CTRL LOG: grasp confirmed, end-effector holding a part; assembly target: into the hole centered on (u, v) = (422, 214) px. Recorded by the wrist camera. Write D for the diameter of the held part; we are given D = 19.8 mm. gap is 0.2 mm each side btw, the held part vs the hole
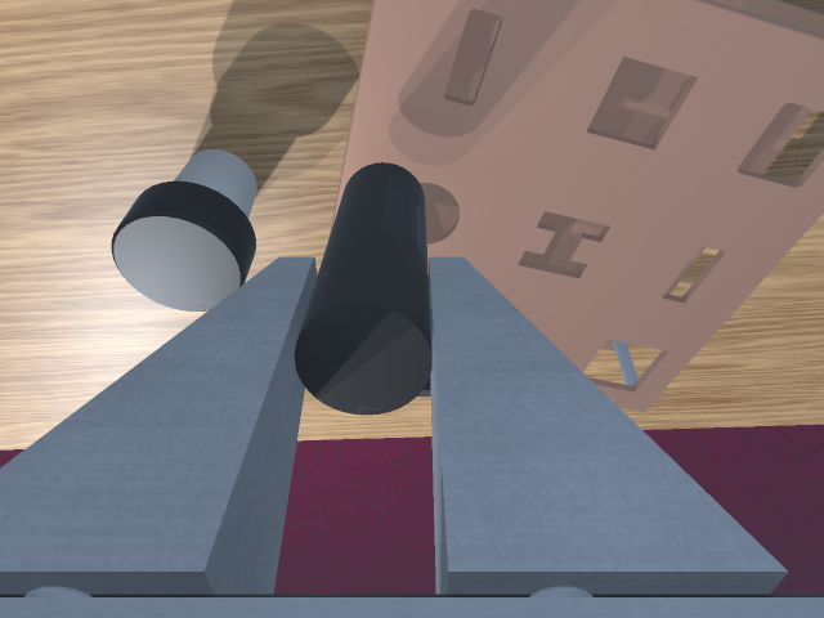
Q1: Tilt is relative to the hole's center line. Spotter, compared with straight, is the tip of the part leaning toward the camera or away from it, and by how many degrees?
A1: Away from the camera, 13°
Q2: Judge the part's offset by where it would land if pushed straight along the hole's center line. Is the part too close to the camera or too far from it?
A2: Too close
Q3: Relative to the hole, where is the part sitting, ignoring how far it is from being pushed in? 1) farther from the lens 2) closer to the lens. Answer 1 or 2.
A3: 2
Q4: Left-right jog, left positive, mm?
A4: -10.1 mm
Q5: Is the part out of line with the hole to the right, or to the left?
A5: left
